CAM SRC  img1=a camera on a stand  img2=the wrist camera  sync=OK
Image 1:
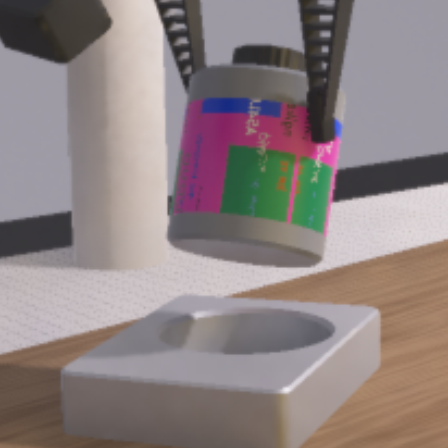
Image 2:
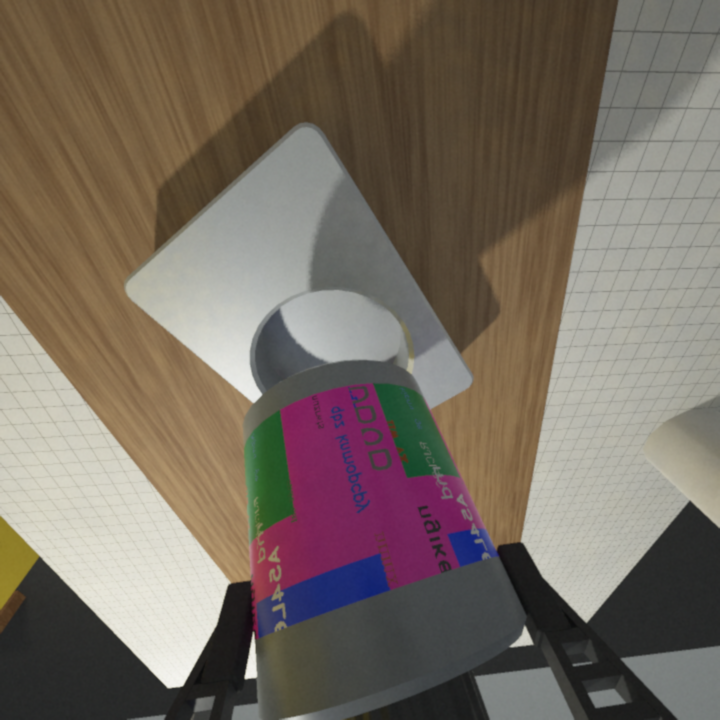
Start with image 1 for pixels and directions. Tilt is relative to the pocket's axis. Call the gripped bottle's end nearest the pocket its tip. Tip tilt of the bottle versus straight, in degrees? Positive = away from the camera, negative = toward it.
-20°

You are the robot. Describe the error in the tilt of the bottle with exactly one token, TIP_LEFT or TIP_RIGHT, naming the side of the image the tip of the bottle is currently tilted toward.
TIP_LEFT

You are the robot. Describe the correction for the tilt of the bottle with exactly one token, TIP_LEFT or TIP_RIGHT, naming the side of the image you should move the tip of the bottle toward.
TIP_RIGHT

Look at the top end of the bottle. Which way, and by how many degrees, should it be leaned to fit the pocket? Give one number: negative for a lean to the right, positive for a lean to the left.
+9°
